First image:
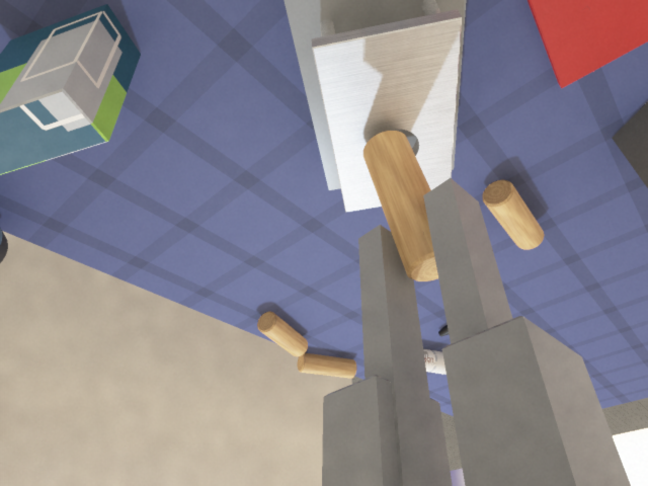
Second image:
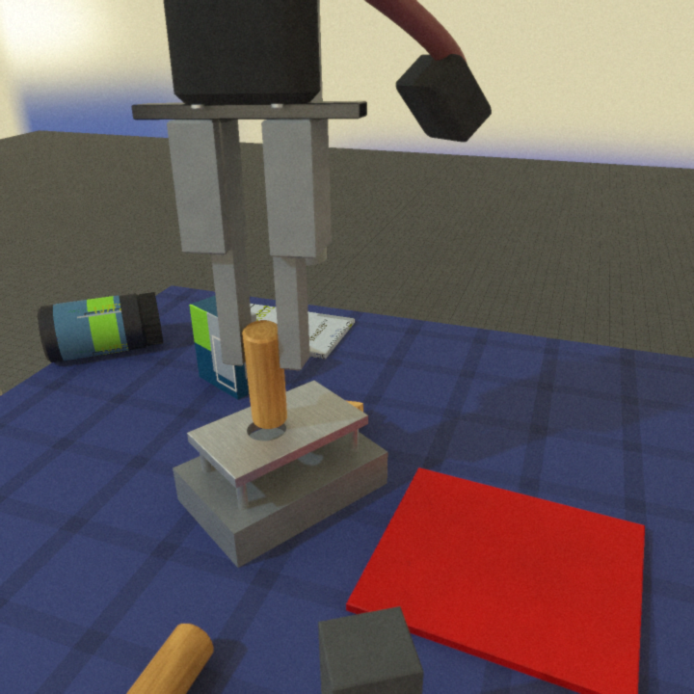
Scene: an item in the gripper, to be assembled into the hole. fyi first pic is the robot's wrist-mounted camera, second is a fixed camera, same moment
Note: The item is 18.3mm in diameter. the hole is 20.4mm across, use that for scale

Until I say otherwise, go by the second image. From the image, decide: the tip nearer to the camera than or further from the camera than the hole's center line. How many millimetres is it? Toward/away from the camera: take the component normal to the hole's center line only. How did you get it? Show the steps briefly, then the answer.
The second image: tip at [269, 418], hole at [266, 429]
The first image: tip at [384, 146], hole at [394, 149]
Let g be the gap along the axis, d the offset away from the second image's camera, and s the offset to the right in the second image
s ≈ 2.2 mm
In the second image it looks 5.5 mm out along the axis: 0.82 g + 0.57 d = 5.5
In the first image it looks -2.1 mm out along the axis: 0.67 g - 0.46 d - 0.59 s = -2.1
Solving: g = 2.7 mm, d = 5.7 mm
=> Further, 5.7 mm
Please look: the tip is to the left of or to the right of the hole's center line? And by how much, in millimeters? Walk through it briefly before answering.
Tip at [269, 418], hole at [266, 429]
Gap along the axis ≈ 2.7 mm
Pushed straight in, it lands at [270, 422]
Its miss has a component of 4.2 px to the right
Scale that way ≈ 1.94 px/mm
Offset = 4.2 / 1.94 = 2.2 mm
=> Right, 2.2 mm
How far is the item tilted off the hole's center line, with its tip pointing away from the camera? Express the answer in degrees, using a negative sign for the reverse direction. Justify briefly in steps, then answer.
Tip at [269, 418]
50 mm back along its center line: [262, 341]
If it were straight, that would be at [263, 332]
The difference has a component of 7.8 px nearer to the camera
At about 0.93 px/mm, that's 7.8 / 0.93 = 8.4 mm
Its back end leans asin(8.4 / 50) = 10° that way, so its tip points further from the camera
=> 10
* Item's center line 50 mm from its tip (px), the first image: [427, 251]
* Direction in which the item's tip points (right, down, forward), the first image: [-0.21, -0.81, 0.55]
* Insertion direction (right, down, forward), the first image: [-0.06, -0.78, 0.62]
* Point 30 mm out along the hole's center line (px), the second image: [262, 379]
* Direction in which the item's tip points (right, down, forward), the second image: [-0.01, 0.79, 0.61]
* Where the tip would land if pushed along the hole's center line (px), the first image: [383, 142]
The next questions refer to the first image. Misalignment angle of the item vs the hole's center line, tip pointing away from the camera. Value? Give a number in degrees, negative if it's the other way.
-6
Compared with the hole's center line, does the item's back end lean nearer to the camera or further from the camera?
Further
